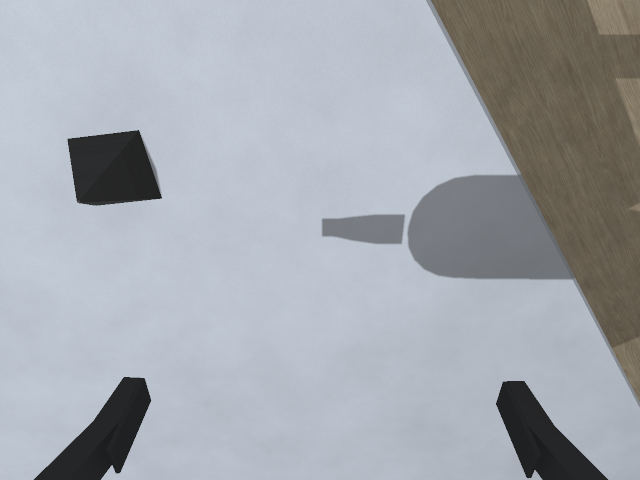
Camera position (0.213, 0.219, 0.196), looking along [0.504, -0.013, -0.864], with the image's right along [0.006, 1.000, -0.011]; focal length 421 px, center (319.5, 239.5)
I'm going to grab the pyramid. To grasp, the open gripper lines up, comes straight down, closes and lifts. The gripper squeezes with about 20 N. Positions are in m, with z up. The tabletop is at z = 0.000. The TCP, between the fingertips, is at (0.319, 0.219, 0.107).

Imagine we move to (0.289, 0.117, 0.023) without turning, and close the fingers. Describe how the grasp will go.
It's held firmly, and lifts cleanly.

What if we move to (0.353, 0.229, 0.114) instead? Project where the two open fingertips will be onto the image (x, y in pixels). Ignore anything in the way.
(193, 475) and (516, 478)

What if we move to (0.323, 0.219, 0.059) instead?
(192, 302) and (455, 305)

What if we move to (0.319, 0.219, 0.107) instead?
(148, 388) and (498, 392)

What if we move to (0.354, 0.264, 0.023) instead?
(306, 306) and (514, 307)
